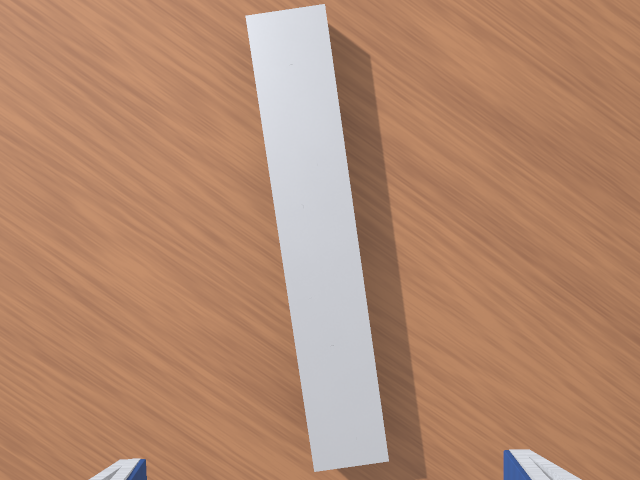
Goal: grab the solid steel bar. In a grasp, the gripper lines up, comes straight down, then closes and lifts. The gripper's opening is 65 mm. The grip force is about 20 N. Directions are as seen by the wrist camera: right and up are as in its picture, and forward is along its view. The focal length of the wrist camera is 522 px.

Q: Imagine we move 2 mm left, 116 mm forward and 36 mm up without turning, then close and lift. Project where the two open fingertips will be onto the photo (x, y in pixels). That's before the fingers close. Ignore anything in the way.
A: (236, 258) and (397, 255)

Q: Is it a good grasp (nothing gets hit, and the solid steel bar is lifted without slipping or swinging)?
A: Yes

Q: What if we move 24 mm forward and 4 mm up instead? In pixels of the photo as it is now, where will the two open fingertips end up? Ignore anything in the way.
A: (180, 415) and (465, 408)

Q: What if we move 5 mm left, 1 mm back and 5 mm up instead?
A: (115, 454) and (474, 445)
